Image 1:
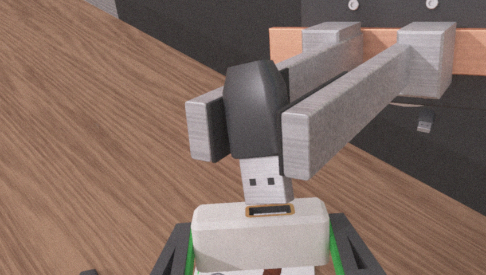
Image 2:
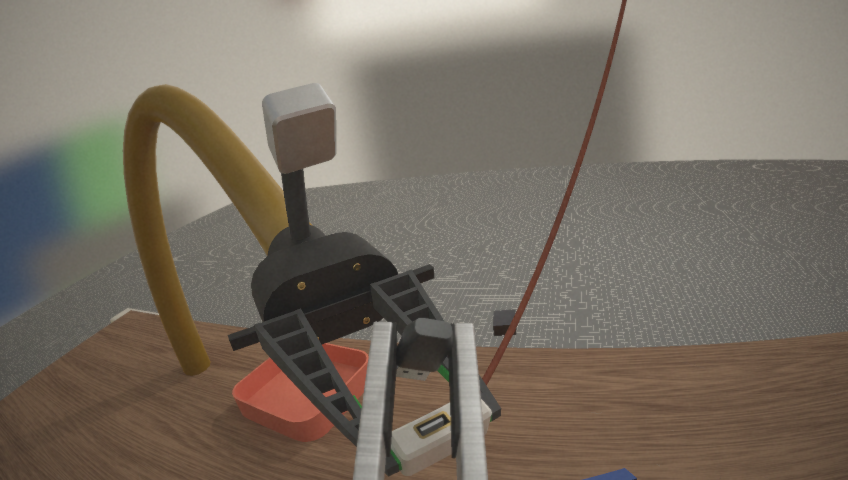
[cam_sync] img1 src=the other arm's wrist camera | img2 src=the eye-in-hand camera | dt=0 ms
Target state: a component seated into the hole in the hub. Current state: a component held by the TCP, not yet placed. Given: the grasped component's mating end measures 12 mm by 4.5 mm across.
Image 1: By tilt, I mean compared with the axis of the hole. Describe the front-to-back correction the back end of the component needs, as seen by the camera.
Leaning toward the camera
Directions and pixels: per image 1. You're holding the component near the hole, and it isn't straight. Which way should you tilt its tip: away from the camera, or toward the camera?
away
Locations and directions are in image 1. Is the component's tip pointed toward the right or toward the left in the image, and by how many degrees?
Toward the right, 5°
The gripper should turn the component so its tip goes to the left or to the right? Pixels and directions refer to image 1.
So the tip goes to the left.
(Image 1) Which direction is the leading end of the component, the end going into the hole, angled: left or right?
right
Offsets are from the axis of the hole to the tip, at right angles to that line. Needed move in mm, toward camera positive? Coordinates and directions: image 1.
-18 mm
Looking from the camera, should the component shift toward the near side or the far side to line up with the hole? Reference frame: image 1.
Far side
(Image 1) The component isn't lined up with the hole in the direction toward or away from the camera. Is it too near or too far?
Too near
